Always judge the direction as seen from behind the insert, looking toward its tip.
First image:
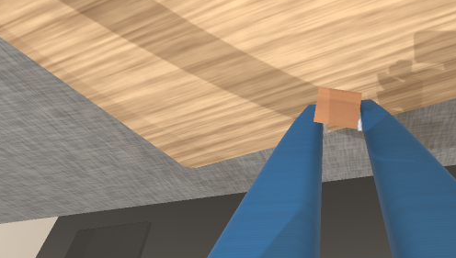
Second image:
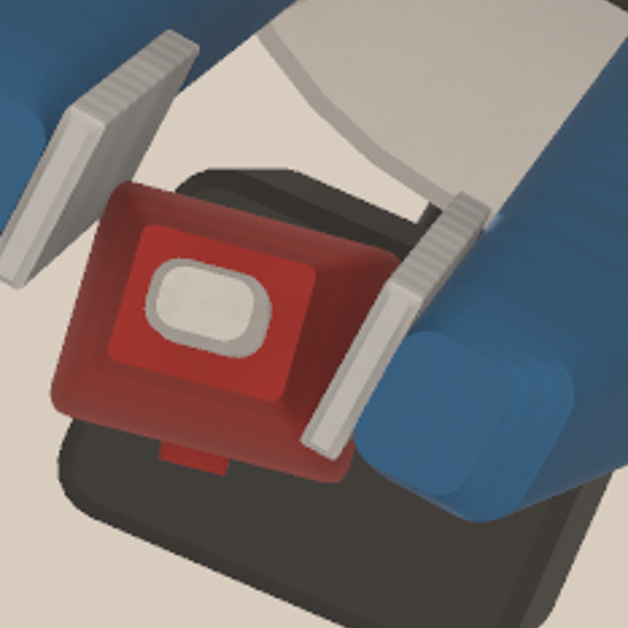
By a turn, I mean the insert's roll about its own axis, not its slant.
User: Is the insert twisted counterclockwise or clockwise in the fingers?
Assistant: Clockwise
